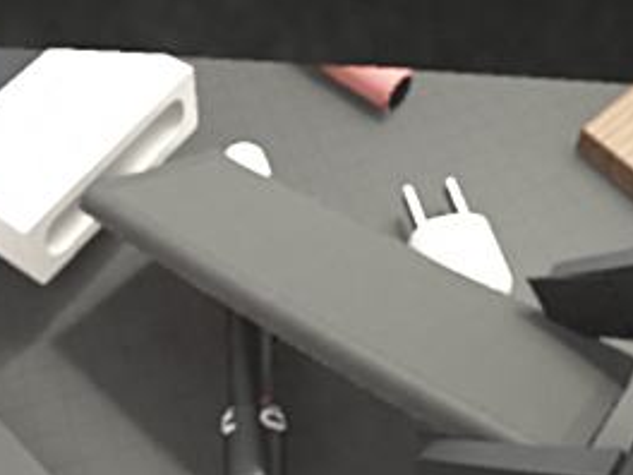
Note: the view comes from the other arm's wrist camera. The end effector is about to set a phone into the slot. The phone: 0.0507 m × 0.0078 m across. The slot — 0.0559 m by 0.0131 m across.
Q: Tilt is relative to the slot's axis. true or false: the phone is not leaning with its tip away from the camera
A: false
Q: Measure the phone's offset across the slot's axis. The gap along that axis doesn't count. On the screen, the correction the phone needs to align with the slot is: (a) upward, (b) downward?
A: (b) downward
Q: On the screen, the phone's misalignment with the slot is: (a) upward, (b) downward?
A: (a) upward
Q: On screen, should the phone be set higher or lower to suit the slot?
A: lower
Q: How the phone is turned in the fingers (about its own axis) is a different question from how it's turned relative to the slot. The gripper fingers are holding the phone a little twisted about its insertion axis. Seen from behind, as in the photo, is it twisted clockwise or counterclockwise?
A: Clockwise
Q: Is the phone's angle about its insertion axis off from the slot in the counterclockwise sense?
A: No.
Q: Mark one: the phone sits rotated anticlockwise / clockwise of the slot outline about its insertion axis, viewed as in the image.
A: clockwise
